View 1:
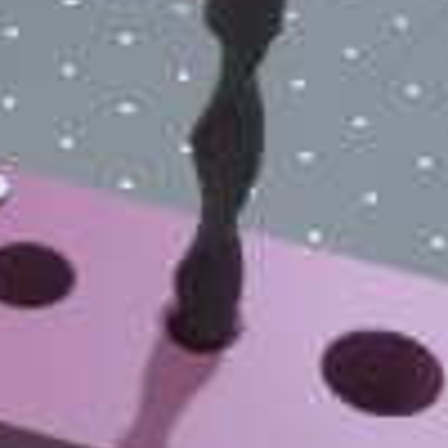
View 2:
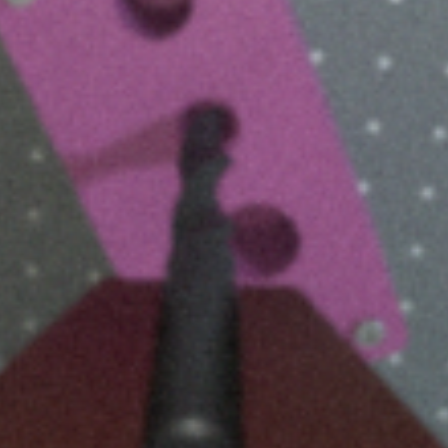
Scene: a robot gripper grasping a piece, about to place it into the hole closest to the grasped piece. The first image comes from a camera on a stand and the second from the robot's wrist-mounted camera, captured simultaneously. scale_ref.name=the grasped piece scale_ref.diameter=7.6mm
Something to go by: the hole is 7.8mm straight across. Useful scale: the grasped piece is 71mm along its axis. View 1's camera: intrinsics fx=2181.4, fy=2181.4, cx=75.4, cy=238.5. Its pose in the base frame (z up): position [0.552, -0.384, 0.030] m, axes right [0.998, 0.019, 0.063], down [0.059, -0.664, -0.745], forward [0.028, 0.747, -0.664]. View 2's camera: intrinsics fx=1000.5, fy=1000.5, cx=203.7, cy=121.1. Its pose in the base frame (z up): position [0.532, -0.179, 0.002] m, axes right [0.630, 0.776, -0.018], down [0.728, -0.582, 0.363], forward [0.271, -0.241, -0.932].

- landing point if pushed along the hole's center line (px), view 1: [201, 322]
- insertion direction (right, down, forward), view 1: [-0.06, 0.75, 0.66]
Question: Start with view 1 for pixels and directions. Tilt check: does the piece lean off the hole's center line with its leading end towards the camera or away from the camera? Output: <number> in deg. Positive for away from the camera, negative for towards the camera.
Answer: 0
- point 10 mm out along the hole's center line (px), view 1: [211, 253]
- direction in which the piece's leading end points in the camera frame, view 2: [0.02, -0.36, 0.93]
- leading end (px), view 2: [207, 128]
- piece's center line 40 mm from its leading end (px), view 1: [243, 20]
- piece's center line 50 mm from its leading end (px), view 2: [198, 318]
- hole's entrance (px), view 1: [201, 322]
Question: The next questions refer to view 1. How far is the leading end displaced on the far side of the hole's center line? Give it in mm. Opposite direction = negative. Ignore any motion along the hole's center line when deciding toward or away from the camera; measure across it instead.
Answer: 0.0
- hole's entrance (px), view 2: [207, 128]
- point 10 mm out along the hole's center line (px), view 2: [206, 155]
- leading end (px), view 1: [202, 321]
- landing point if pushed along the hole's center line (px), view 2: [207, 128]
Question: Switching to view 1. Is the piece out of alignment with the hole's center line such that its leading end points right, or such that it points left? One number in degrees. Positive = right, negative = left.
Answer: 0
